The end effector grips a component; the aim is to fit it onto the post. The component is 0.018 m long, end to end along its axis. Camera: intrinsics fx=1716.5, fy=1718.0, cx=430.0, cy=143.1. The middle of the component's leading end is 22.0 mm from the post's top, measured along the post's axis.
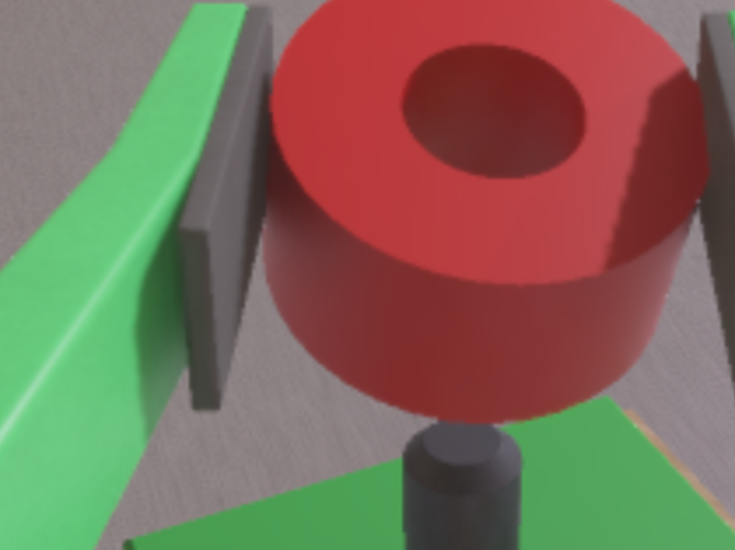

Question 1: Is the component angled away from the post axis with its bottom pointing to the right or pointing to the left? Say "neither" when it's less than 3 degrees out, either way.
Left

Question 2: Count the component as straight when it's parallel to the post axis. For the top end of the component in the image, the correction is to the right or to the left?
left

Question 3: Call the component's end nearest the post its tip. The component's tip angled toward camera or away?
away

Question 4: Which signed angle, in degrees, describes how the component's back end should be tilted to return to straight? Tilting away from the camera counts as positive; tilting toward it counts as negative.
+18°

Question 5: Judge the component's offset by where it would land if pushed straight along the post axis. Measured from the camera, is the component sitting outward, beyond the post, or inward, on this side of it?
Inward

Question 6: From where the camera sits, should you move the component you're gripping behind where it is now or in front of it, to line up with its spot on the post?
Behind

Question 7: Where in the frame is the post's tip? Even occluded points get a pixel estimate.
[462, 440]

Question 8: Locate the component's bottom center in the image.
[465, 255]

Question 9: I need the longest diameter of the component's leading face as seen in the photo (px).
405 px

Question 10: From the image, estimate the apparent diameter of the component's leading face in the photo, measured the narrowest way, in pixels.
311 px

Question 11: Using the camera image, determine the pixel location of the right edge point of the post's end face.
[501, 440]

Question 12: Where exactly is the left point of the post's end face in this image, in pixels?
[423, 439]

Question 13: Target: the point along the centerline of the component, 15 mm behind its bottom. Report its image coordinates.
[488, 135]

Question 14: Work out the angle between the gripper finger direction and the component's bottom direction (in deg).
72 degrees

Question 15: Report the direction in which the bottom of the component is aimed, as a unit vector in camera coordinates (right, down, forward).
[-0.11, 0.68, 0.73]

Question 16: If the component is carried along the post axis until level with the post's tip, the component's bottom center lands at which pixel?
[463, 458]

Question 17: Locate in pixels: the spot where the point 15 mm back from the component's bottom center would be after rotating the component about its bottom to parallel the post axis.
[466, 99]
